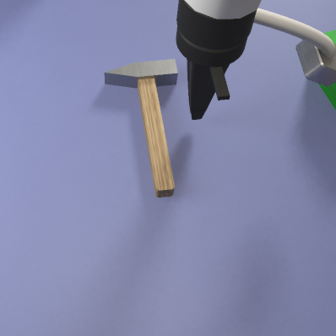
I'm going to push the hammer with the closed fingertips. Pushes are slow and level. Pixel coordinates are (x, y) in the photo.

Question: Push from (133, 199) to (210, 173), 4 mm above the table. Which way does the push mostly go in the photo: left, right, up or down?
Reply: right

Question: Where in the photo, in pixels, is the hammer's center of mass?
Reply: (147, 80)

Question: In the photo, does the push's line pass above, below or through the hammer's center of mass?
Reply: Below it

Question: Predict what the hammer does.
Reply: It slides, and turns counterclockwise by about 30° (seen from above).
